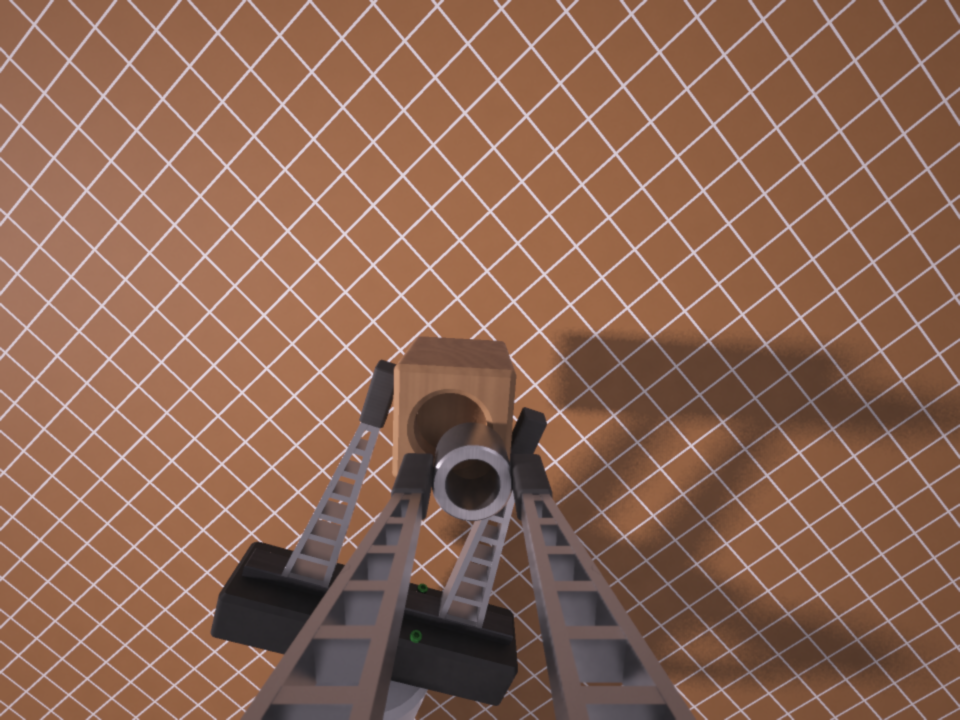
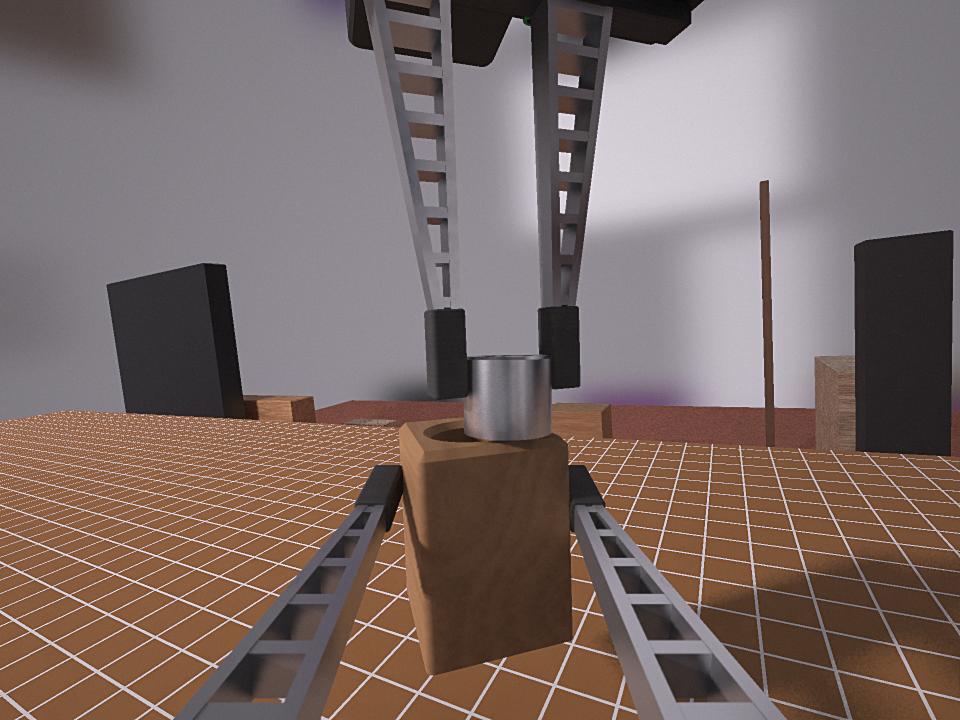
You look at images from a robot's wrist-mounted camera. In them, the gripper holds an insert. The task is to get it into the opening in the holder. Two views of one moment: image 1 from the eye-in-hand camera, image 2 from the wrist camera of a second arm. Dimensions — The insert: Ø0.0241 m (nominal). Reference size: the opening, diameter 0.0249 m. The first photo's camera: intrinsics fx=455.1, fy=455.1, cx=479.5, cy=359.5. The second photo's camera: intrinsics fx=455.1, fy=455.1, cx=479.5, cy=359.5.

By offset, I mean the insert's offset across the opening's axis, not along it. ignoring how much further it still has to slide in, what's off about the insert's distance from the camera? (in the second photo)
it's too close
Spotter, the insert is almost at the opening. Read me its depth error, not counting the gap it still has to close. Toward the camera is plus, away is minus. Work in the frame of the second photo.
+6.1 mm
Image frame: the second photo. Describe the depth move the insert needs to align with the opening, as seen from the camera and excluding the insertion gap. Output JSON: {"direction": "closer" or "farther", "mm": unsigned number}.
{"direction": "farther", "mm": 6.1}
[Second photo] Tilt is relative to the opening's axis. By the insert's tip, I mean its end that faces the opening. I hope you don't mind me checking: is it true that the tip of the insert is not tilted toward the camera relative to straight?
No
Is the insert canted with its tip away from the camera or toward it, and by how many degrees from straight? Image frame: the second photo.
Tip toward the camera, 2°
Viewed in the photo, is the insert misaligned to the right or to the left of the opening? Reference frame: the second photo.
Right
